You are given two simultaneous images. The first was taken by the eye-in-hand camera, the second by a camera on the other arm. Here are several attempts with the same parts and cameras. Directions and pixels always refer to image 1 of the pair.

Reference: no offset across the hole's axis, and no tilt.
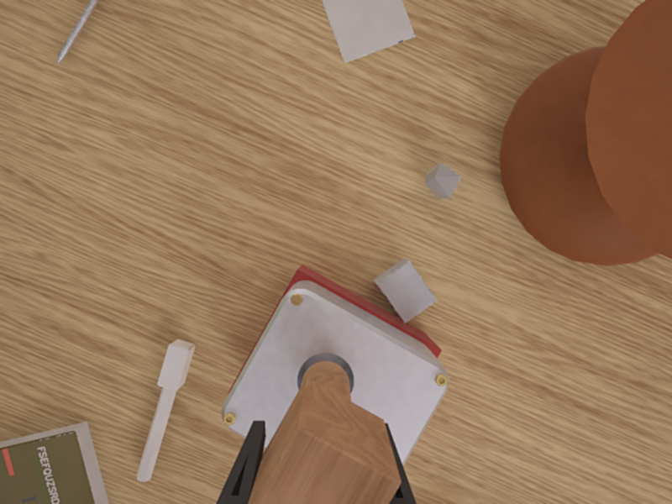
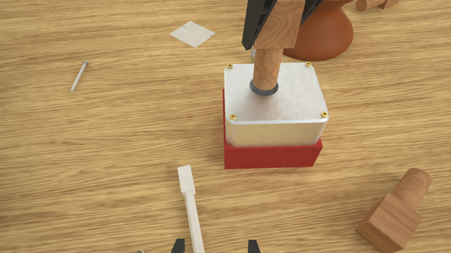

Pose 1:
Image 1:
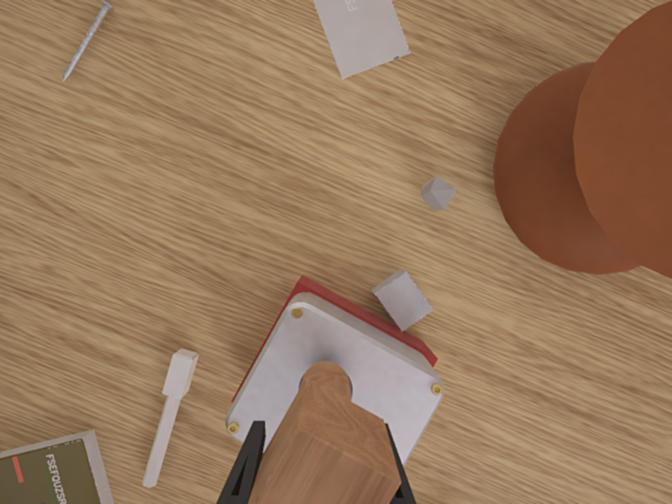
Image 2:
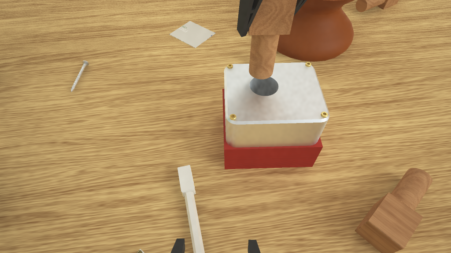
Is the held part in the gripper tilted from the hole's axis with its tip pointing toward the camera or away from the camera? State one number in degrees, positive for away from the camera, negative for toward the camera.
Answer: 0
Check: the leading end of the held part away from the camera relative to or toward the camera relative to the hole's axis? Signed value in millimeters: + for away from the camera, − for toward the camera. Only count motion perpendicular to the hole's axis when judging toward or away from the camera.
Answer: -6.7
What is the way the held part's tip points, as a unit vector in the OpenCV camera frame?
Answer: [-0.01, -0.04, 1.00]
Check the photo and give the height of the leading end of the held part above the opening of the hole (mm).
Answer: 10.7
